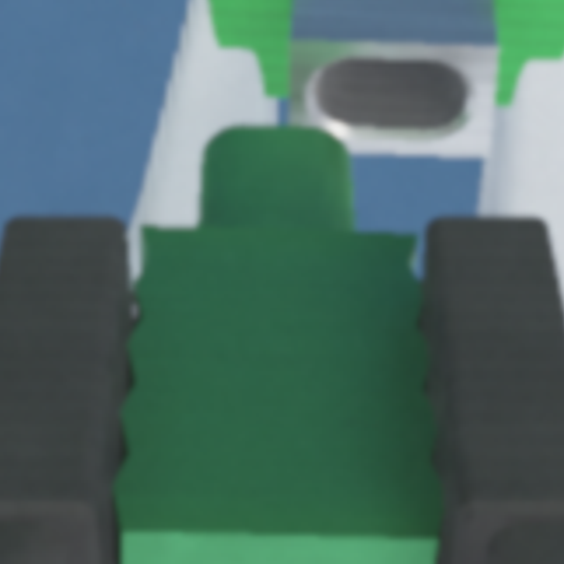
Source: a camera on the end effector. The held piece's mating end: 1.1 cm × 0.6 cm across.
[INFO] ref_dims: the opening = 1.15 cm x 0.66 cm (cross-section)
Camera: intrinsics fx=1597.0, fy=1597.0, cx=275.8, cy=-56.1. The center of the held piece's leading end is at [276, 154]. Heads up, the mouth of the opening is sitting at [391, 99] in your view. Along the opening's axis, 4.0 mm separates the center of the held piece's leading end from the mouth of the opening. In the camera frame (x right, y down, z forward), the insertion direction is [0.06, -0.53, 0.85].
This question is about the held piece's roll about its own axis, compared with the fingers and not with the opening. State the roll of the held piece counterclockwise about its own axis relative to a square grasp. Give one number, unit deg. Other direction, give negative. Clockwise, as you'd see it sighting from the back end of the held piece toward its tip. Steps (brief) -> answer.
Across its tip, its midline runs from [205, 152] to [346, 157]
Square in the fingers, that would run from [206, 154] to [346, 154]
So it's rolled about 2° clockwise
Final answer: -2
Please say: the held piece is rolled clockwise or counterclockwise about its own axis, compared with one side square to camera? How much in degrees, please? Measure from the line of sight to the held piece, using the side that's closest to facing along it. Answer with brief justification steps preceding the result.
Across its tip, its midline runs from [205, 152] to [346, 157]
Square to the camera, that would run from [206, 154] to [346, 154]
So it's rolled about 2° clockwise
Final answer: clockwise, 2°
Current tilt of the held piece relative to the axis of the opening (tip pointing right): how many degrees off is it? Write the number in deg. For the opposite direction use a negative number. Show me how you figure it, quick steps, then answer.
Tip at [276, 154]
30 mm back along its center line: [276, 496]
If it were straight, that would be at [244, 489]
The difference has a component of 32.2 px right
At about 17.44 px/mm, that's 32.2 / 17.44 = 1.8 mm
Its back end leans asin(1.8 / 30) = 3° that way, so its tip points left
Final answer: -3
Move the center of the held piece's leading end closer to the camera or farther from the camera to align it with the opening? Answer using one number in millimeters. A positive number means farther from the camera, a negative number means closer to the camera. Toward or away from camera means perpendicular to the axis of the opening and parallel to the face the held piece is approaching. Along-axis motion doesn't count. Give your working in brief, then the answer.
Tip at [276, 154], opening at [391, 99]
Gap along the axis ≈ 4.0 mm
Pushed straight in, it lands at [279, 121]
Its miss has a component of 27.5 px farther from the camera
Scale that way ≈ 10.63 px/mm
Offset = 27.5 / 10.63 = 2.6 mm
Final answer: -2.6
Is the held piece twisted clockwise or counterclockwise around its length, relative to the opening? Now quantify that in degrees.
clockwise, 2°
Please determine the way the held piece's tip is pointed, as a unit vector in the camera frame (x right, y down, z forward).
[0.00, -0.54, 0.84]
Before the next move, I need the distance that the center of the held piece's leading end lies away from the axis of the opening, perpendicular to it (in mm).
8.6 mm
